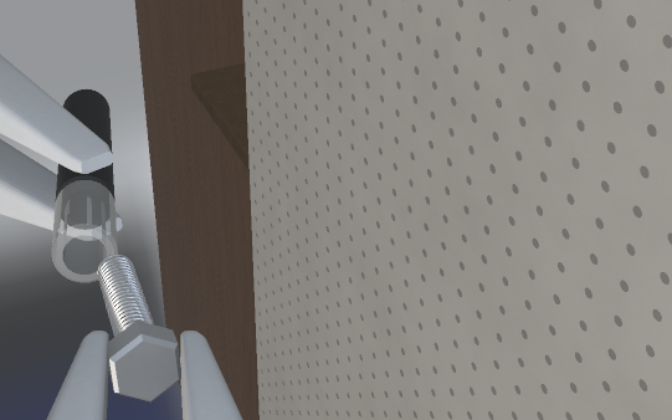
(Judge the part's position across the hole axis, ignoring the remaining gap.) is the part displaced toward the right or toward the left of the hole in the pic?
toward the right
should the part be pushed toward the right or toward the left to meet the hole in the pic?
toward the left
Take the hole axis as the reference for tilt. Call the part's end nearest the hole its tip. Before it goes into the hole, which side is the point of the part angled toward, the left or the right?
It's angled toward the left.
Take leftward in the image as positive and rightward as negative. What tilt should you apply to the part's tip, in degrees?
-8°
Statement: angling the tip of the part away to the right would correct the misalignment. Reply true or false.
true
